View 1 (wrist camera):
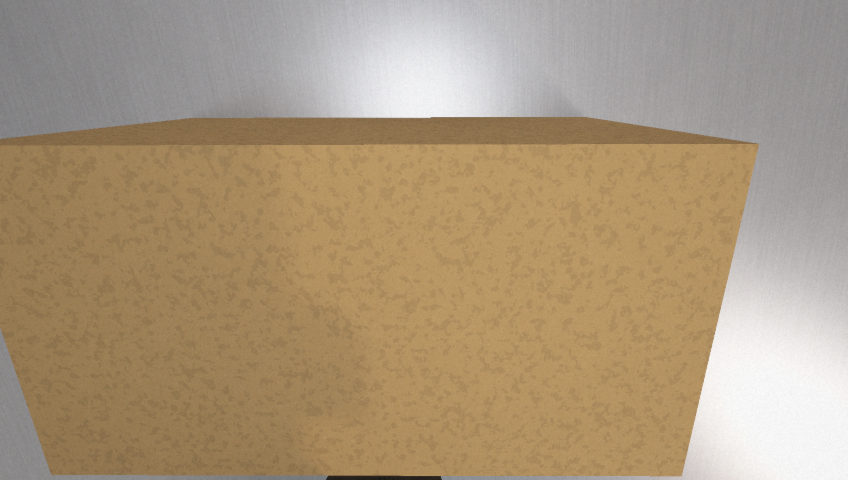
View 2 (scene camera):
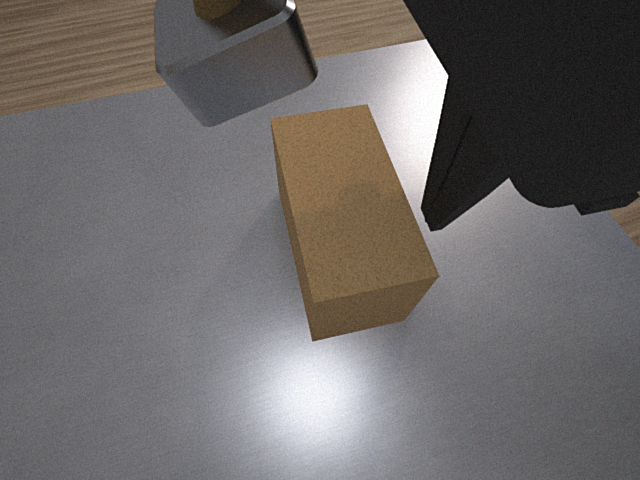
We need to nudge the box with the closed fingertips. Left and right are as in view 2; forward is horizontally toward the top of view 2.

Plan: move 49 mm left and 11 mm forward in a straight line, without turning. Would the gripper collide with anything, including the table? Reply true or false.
true
